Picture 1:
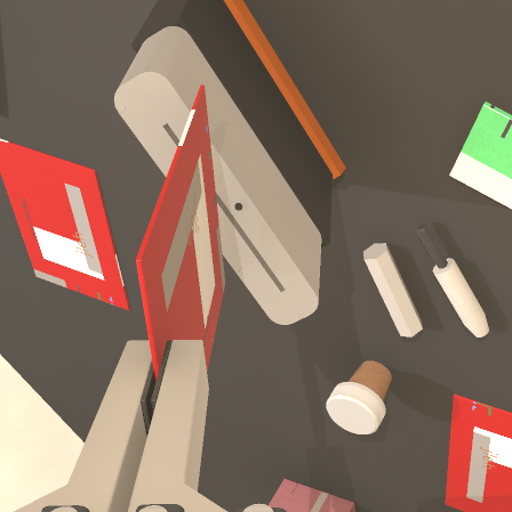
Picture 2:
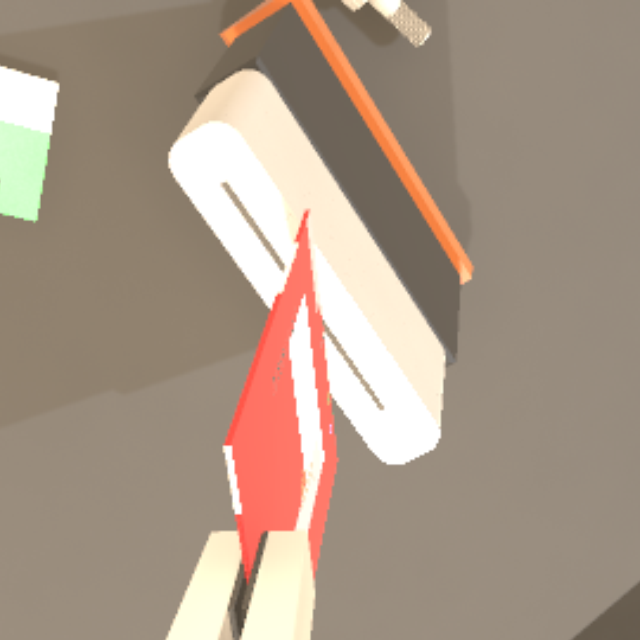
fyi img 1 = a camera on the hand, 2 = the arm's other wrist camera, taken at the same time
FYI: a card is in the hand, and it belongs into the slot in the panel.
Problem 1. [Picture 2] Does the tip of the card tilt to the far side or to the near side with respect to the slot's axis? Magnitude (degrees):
near side, 1 deg
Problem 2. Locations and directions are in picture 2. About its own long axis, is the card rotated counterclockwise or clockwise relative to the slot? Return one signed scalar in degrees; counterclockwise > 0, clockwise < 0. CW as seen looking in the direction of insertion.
-29
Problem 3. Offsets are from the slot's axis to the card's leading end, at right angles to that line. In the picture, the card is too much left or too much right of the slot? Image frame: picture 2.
Too much right
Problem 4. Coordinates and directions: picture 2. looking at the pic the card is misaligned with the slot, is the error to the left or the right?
to the right
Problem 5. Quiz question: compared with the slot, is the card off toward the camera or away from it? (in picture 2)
Away from it
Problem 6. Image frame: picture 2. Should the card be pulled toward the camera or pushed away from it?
pulled
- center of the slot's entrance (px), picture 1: (227, 212)
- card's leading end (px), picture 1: (213, 190)
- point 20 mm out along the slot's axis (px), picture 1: (218, 249)
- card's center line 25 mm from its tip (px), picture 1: (201, 235)
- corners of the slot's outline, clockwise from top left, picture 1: (164, 129), (169, 126), (283, 287), (279, 289)
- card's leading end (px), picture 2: (322, 342)
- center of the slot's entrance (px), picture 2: (307, 302)
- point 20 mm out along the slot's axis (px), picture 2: (294, 347)
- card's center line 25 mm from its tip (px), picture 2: (307, 403)
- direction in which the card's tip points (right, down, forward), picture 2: [-0.01, -0.59, 0.81]
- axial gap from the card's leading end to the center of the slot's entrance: 2.3 mm
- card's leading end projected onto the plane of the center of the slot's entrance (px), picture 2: (323, 337)
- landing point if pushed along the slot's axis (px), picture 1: (214, 186)
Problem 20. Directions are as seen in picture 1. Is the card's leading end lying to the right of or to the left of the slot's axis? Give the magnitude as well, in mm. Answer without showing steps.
left, 4.6 mm
